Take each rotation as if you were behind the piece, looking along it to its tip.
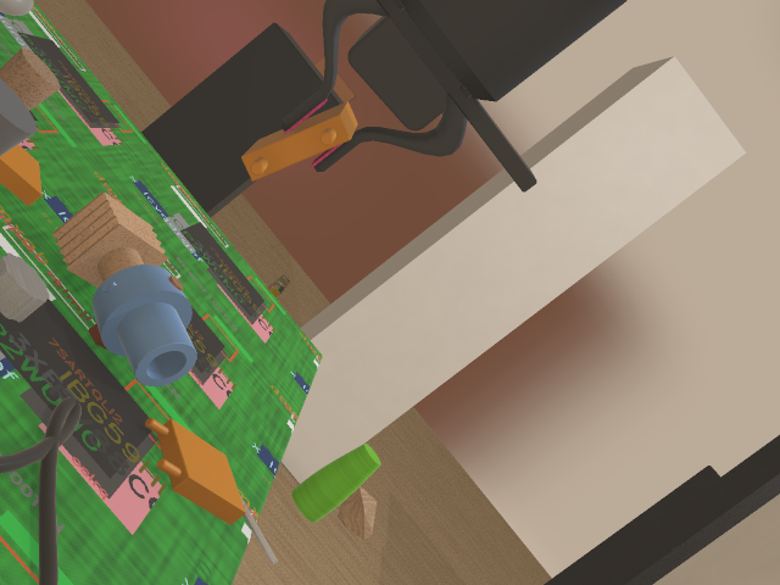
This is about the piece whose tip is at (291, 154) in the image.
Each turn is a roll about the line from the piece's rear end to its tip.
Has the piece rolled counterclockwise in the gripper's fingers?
yes
